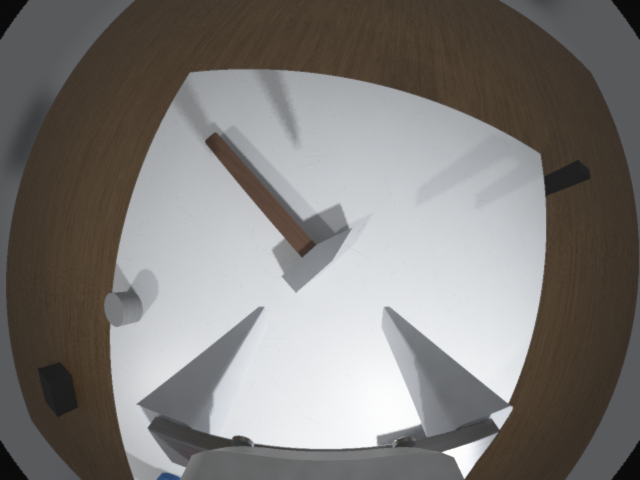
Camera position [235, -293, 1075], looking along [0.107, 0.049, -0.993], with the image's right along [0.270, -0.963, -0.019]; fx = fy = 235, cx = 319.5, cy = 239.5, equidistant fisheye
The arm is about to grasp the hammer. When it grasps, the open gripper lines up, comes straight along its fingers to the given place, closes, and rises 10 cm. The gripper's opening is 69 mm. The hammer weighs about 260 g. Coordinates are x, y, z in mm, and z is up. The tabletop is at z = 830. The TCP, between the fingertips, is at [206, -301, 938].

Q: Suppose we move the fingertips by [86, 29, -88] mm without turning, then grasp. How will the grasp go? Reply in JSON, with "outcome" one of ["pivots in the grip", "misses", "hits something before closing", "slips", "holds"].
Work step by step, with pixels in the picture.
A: Open fingertips: [284, 205] and [354, 205]
Their height above the table: 20 mm
Way in: clear.
Between the pads: nothing. They close 3 mm short of it.
Answer: {"outcome": "misses"}
